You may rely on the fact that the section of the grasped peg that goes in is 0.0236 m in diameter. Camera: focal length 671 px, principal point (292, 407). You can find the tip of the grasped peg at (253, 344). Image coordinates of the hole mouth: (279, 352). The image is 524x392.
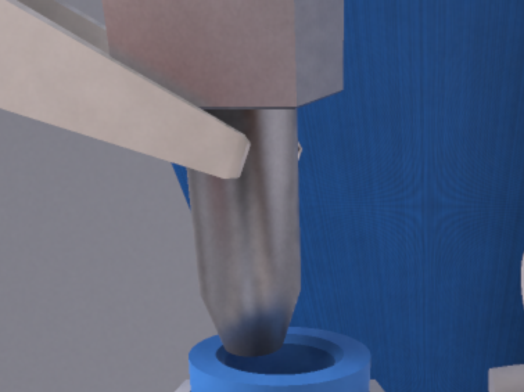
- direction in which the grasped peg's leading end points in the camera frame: [0.03, 0.87, 0.49]

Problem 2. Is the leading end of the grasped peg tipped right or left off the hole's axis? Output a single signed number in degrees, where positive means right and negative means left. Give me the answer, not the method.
+2

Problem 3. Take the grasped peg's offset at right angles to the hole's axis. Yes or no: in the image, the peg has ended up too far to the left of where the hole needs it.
Yes

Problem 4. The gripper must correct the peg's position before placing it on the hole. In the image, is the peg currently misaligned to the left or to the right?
To the left
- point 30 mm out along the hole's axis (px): (279, 223)
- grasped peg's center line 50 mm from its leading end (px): (239, 121)

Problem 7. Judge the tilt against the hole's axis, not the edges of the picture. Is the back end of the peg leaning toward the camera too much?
Yes

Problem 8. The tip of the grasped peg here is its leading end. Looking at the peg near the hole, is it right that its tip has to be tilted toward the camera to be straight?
Yes

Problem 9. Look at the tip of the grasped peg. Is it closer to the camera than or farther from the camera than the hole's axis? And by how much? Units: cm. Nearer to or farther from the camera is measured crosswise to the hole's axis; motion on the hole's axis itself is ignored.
farther, 0.4 cm

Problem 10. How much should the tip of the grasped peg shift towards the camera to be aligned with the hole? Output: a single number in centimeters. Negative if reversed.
+0.4
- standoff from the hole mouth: 0.1 cm
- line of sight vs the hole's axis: 71 deg
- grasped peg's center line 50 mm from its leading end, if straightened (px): (249, 119)
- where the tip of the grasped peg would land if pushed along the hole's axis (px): (253, 347)
